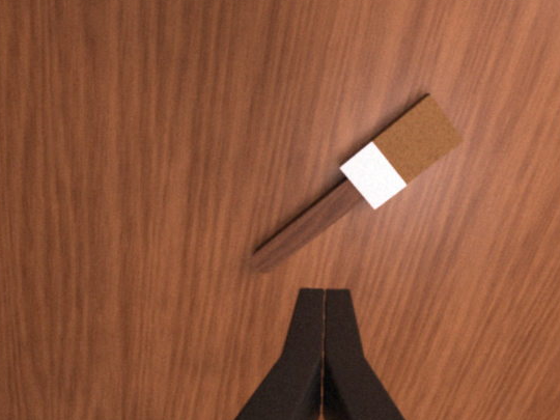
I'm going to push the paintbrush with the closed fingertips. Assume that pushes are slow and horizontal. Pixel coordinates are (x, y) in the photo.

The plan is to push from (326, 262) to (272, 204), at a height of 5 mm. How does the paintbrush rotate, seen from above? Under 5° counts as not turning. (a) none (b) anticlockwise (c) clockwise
c
